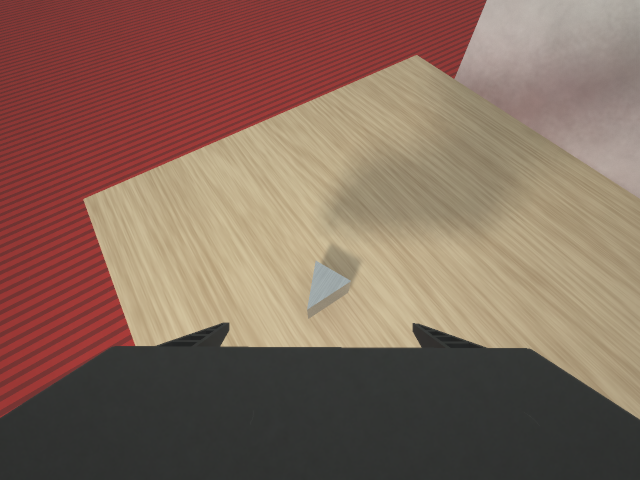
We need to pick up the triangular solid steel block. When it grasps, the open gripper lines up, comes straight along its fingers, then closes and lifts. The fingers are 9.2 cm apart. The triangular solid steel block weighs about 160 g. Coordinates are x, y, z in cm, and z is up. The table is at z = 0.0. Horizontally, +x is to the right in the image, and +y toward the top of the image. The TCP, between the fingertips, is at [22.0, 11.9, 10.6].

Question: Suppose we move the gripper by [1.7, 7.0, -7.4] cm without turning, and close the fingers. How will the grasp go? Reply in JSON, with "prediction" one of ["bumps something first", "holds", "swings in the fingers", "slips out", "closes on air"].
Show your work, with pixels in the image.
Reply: Open fingertips: [286, 262] and [395, 262]
Their height above the table: 3.2 cm
Way in: clear.
Between the pads: nothing. They close 0.3 cm short of it.
Answer: {"prediction": "closes on air"}

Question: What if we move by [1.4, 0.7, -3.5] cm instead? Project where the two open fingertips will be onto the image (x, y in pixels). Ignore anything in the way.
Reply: [269, 328] and [418, 328]

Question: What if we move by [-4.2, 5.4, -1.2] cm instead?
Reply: [181, 243] and [326, 243]

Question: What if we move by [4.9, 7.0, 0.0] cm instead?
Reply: [324, 212] and [473, 212]

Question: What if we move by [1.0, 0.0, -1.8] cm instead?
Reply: [255, 333] and [420, 334]
